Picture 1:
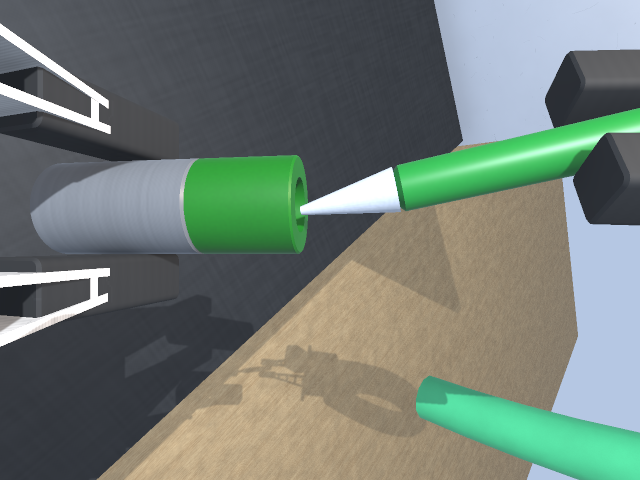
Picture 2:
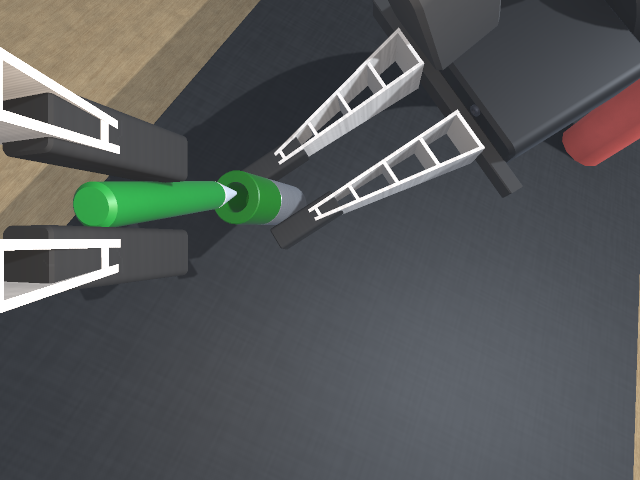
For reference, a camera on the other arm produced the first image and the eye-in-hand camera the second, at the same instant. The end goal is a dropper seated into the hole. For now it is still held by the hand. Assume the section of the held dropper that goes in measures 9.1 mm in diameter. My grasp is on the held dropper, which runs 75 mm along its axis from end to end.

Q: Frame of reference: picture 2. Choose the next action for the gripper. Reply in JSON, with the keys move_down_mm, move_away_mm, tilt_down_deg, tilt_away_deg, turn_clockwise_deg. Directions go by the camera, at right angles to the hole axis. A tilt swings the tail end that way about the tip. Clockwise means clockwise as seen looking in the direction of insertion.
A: {"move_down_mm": 1.5, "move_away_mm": -0.3, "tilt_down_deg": -5, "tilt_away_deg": 10, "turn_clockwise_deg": 0}
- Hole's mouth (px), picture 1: [300, 205]
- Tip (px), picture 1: [301, 210]
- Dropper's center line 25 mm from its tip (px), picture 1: [423, 183]
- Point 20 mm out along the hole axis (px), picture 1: [397, 203]
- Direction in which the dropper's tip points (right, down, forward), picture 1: [-0.96, 0.20, 0.19]
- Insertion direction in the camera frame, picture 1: [-0.99, 0.00, 0.13]
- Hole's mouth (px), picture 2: [235, 197]
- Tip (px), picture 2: [234, 193]
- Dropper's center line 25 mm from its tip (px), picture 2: [206, 195]
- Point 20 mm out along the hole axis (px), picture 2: [204, 192]
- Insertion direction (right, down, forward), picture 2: [0.30, -0.03, 0.96]
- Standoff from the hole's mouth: 0.3 mm
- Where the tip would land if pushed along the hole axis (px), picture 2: [234, 193]
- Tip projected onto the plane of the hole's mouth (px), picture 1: [299, 210]
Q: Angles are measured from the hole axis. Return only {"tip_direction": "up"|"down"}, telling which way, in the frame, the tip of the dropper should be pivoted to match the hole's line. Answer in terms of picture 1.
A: {"tip_direction": "up"}
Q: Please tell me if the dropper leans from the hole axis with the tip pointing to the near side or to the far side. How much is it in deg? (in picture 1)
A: Far side, 3°
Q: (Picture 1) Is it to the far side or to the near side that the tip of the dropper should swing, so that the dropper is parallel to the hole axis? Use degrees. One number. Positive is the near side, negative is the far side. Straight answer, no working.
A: 3
